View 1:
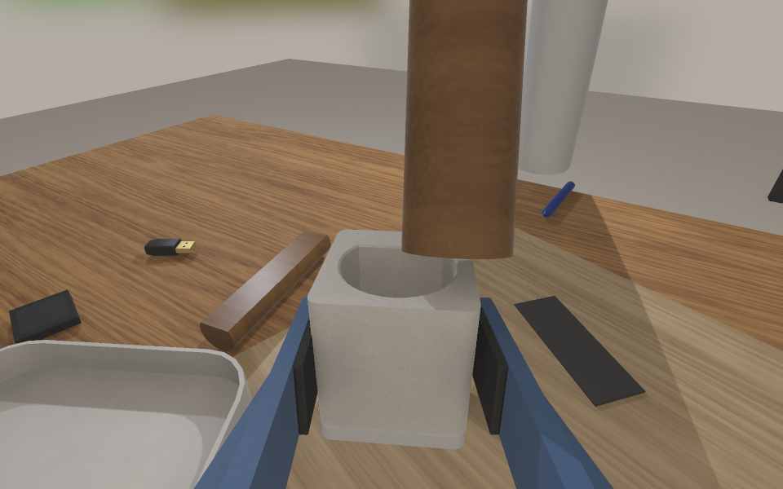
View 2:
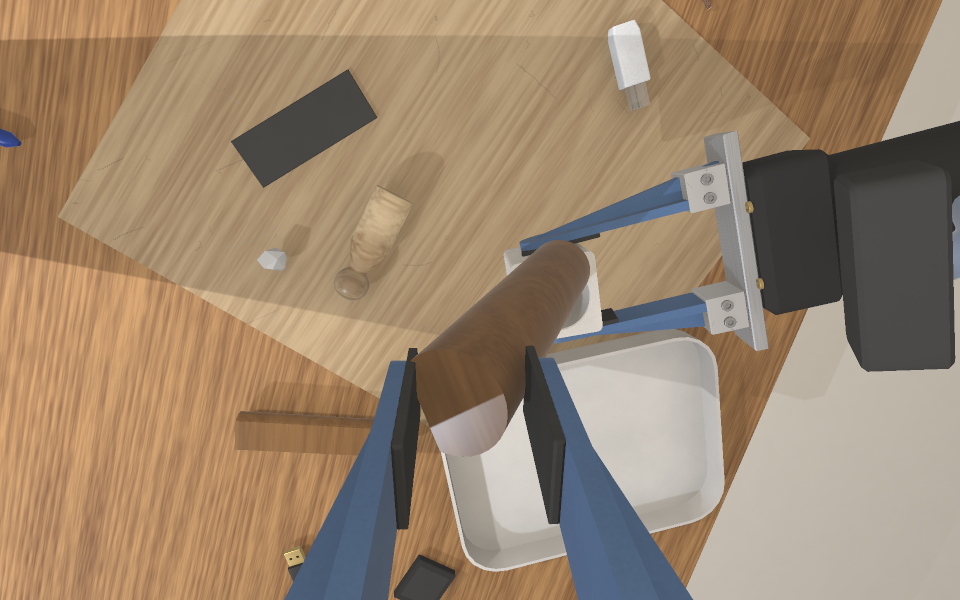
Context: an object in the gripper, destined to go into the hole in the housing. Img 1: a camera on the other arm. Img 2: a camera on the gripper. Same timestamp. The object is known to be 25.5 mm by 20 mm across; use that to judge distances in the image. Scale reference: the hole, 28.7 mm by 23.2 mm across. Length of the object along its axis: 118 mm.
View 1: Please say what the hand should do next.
Swing the object's rear end 22 degrees nearer to the camera, pivoting on its tip. Roll it 12 degrees clockwise, as seen from its rear end. Move the object 13.6 mm to the left and 1.7 mm further from the camera. Then push it straight in.
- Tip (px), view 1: [456, 252]
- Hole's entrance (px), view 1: [398, 263]
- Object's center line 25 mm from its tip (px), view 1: [461, 143]
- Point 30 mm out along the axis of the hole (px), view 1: [399, 140]
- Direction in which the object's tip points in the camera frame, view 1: [-0.03, 1.00, 0.09]
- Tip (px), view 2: [559, 269]
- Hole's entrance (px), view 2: [557, 298]
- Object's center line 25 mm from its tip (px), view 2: [546, 286]
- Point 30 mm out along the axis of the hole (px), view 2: [571, 317]
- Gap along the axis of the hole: 4.7 mm
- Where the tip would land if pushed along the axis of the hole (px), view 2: [557, 267]
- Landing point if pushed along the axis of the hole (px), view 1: [454, 269]
